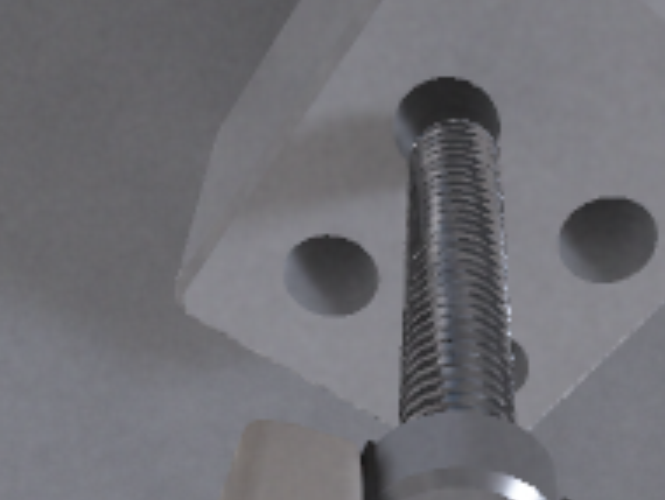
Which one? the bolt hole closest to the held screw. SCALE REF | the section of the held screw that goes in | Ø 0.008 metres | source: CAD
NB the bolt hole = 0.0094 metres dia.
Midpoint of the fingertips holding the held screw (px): x=456, y=496
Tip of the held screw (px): x=454, y=160
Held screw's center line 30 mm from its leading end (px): x=456, y=385
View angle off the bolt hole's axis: 28°
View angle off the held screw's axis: 29°
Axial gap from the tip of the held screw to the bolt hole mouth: 4.2 mm
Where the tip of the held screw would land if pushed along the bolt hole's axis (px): x=454, y=136
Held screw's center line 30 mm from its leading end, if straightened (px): x=454, y=385
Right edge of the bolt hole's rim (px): x=500, y=129
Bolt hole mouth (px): x=446, y=129
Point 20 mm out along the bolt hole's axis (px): x=445, y=258
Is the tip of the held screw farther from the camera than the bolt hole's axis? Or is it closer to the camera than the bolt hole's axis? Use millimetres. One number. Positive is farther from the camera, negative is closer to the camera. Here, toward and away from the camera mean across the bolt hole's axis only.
0.7
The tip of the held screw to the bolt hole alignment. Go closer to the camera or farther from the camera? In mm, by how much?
Closer, 0.7 mm
